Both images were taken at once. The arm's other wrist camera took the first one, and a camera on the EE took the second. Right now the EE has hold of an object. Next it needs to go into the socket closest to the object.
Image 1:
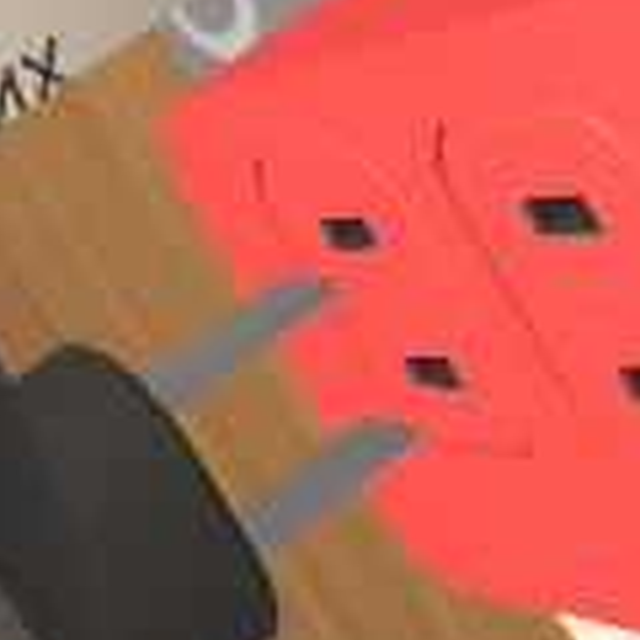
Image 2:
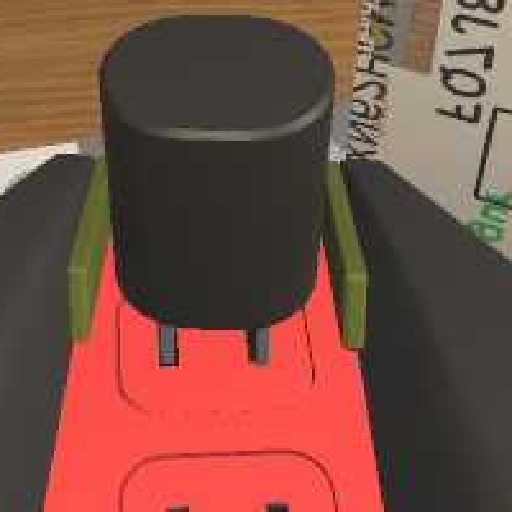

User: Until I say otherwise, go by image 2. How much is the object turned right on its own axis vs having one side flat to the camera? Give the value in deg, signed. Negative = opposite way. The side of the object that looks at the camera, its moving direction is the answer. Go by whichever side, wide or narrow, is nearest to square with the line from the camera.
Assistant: -0.2
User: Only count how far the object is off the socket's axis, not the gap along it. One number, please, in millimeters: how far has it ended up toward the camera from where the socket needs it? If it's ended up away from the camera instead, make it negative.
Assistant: +5.3 mm
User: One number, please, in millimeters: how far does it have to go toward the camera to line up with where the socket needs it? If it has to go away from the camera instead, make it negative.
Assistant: -5.3 mm
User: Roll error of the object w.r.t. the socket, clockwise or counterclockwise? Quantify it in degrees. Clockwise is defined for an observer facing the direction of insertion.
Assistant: 5.0° clockwise
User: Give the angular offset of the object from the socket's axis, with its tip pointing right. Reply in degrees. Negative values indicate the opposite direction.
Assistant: 0.1
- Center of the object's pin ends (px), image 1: [355, 353]
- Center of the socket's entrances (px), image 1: [389, 303]
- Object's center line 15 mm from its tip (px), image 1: [196, 469]
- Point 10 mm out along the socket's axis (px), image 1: [289, 376]
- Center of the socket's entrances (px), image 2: [212, 341]
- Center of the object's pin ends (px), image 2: [215, 346]
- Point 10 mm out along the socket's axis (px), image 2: [212, 299]
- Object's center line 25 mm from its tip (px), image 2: [215, 227]
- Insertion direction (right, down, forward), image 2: [0.04, 0.76, 0.65]
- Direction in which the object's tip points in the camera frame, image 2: [0.05, 0.76, 0.64]
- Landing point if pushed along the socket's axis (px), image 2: [214, 373]
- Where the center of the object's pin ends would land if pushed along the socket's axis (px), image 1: [424, 303]
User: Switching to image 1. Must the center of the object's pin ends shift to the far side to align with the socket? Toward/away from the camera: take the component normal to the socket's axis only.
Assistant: Yes
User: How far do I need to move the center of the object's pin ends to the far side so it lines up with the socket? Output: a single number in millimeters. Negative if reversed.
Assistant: 5.1
